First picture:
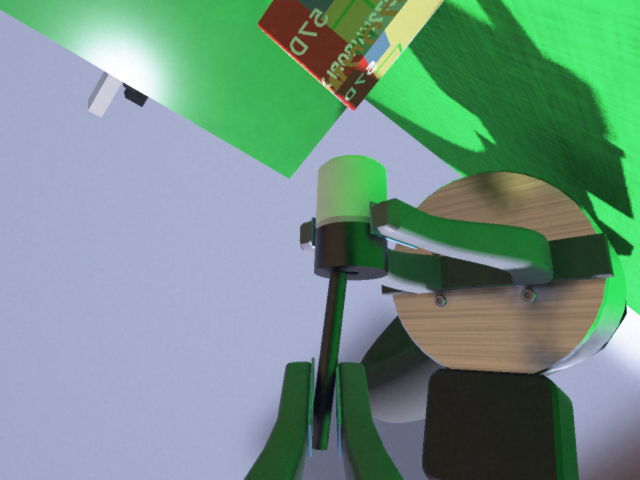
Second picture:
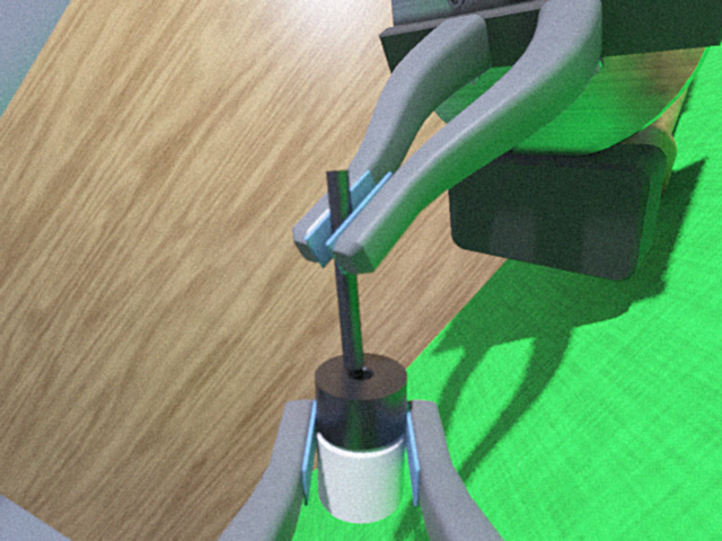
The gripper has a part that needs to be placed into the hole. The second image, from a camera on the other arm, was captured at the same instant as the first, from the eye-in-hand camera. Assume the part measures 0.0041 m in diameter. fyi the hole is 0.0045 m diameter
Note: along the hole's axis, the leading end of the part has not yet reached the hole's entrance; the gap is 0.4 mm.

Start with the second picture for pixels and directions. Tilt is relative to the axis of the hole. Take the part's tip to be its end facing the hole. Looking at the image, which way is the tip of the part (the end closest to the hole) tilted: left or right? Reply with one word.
right

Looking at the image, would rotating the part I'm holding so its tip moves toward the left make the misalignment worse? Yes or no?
No

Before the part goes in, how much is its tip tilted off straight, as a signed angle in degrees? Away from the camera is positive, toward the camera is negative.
-4°

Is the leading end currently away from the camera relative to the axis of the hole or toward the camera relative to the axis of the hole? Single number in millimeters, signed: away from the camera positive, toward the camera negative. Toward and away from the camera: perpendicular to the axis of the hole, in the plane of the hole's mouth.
2.7
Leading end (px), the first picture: x=338, y=273
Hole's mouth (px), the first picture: x=350, y=273
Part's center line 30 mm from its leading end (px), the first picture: x=322, y=410
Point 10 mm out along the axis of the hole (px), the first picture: x=350, y=316
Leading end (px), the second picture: x=353, y=365
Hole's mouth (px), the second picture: x=360, y=373
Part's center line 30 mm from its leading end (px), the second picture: x=340, y=210
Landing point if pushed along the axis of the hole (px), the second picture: x=353, y=366
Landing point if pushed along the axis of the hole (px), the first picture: x=339, y=272

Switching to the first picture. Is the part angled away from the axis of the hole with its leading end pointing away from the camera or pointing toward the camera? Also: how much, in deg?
0°
